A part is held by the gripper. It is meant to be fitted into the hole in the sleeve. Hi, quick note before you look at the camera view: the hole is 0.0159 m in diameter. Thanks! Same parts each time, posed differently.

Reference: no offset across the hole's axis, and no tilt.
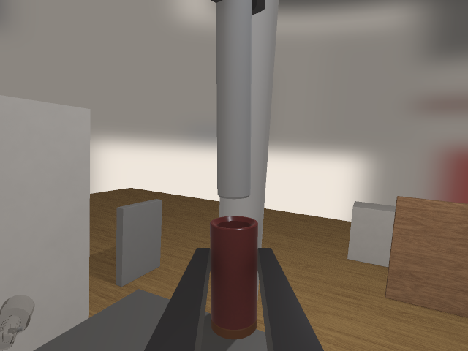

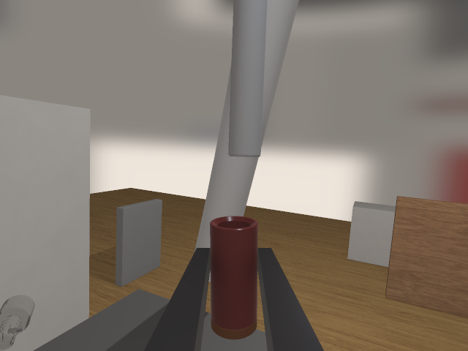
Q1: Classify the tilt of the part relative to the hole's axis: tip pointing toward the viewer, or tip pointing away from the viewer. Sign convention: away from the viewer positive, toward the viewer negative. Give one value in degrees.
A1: -2
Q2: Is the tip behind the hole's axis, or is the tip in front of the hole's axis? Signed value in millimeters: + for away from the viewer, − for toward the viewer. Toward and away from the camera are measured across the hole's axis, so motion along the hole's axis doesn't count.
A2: 5
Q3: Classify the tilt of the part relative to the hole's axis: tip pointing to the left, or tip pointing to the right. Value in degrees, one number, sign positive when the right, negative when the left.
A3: -2
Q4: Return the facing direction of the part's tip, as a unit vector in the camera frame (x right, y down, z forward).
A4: [-0.04, 1.00, 0.08]

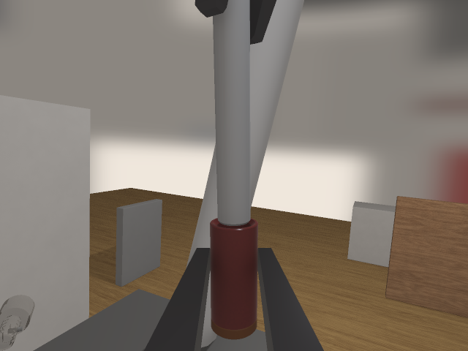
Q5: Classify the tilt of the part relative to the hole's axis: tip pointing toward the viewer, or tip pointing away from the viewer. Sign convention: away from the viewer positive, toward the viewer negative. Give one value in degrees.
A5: 3
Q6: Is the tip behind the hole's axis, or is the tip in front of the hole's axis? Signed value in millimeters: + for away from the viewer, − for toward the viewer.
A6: 0
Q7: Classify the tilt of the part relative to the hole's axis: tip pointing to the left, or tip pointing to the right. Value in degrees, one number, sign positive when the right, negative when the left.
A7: 1
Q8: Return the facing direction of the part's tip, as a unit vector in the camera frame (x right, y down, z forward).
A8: [0.01, 0.98, 0.18]

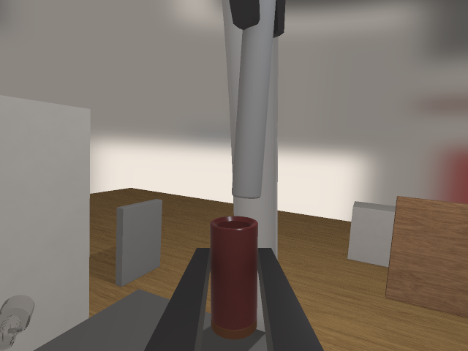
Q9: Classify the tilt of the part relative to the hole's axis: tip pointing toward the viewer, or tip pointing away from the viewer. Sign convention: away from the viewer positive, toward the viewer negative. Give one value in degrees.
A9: -2
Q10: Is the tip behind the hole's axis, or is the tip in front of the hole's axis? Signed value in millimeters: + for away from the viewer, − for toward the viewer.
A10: 16
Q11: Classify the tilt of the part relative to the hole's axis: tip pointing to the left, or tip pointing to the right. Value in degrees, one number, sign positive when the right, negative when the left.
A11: -4
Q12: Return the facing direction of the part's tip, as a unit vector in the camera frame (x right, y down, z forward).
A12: [-0.07, 0.99, 0.09]

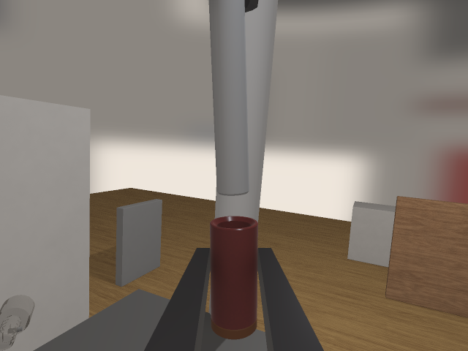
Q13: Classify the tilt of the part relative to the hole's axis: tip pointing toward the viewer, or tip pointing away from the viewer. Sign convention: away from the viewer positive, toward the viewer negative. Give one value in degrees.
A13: 2
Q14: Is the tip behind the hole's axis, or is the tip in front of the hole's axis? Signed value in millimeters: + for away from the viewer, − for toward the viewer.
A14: 3
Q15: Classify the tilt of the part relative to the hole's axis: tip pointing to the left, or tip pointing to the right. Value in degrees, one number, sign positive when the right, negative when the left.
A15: 2
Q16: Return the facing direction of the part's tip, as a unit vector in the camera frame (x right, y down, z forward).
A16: [0.03, 0.99, 0.16]

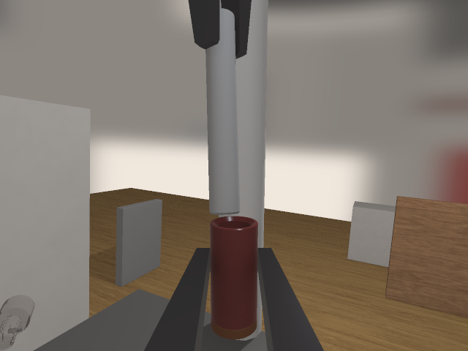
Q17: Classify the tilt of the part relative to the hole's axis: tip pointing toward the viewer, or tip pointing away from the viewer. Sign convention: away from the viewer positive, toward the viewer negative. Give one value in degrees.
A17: -9
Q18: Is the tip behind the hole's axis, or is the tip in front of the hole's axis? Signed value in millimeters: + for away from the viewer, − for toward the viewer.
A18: 10
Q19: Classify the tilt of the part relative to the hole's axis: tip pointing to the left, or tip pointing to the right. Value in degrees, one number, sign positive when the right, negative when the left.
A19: 1
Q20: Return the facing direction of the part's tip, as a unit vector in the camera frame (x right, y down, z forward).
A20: [0.03, 1.00, -0.04]
